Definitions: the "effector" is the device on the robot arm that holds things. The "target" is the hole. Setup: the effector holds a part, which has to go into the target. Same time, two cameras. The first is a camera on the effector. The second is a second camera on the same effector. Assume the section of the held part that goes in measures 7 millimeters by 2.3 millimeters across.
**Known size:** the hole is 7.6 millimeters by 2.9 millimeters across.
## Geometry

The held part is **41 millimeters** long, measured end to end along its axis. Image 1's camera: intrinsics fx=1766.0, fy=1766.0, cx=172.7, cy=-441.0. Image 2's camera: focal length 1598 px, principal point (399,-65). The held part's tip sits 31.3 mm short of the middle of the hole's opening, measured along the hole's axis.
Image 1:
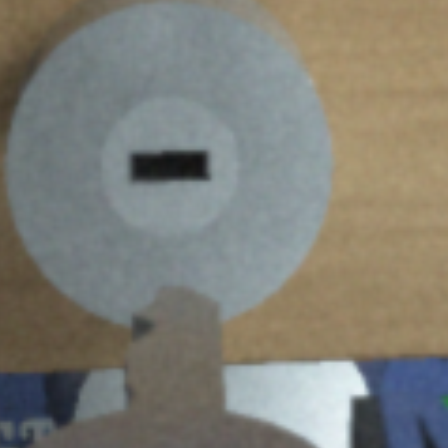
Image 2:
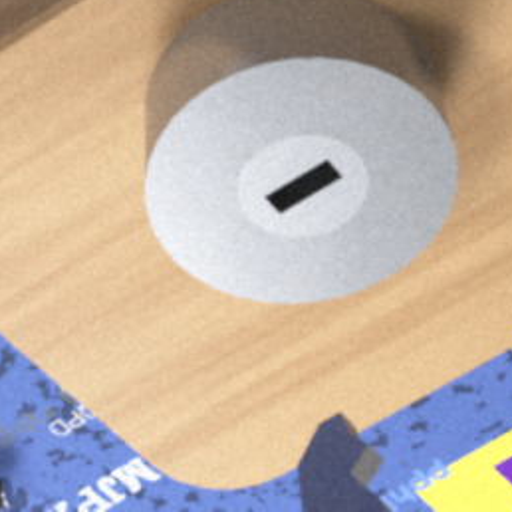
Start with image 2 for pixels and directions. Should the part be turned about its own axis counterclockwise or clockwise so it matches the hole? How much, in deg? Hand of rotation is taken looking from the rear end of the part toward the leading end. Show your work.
Across its leading end, its midline runs from (326,431) to (348,419)
Matched to the hole, that would run from (326,431) to (347,419)
So it's rolled about 1° clockwise
So: 1° counterclockwise
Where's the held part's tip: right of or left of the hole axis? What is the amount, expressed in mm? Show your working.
Leading end at (337,425), hole at (303,186)
Gap along the axis ≈ 31.3 mm
Pushed straight in, it lands at (305,181)
Its miss has a component of 2.7 px right
Scale that way ≈ 10.15 px/mm
Offset = 2.7 / 10.15 = 0.3 mm
So: 0.3 mm right
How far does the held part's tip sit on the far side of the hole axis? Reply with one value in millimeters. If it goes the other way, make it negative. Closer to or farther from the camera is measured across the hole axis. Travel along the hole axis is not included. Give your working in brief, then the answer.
Image 2: leading end at (337,425), hole at (303,186)
Image 1: leading end at (173,301), hole at (169,166)
Let g be the gap along the axis, d the offset away from image 2's camera, and s the offset to the right in image 2
s ≈ 0.3 mm
In image 2 it looks 19.6 mm out along the axis: 0.64 g + 0.77 d = 19.6
In image 1 it looks 9.8 mm out along the axis: 0.3 g - 0.81 d - 0.5 s = 9.8
Solving: g = 31.4 mm, d = -0.7 mm
So: -0.7
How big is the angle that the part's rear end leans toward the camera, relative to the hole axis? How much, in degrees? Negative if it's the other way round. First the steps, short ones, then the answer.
If it were straight, the part would be seen about 48° from end-on
It's seen about 46° from end-on
Its rear end leans 48 - 46 = 2° toward the camera, so its leading end points away from the camera
So: 2
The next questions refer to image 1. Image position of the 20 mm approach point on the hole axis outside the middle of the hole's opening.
(175,243)
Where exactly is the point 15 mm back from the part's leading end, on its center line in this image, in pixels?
(173,394)
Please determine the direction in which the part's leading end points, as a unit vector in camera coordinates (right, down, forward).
[0.00, 0.00, 1.00]
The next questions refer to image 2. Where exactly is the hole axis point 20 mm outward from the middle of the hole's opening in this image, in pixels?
(322,332)
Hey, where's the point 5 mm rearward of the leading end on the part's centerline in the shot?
(344,472)
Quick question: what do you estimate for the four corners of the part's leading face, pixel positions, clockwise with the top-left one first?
(319,423), (340,411), (355,427), (334,439)
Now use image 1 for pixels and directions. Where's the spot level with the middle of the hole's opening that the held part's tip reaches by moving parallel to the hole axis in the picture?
(164,170)
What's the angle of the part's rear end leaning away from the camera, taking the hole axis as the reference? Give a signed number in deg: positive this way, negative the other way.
1
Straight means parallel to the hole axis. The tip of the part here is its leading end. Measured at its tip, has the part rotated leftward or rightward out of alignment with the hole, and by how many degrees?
Rightward, 2°
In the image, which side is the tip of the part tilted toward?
Right
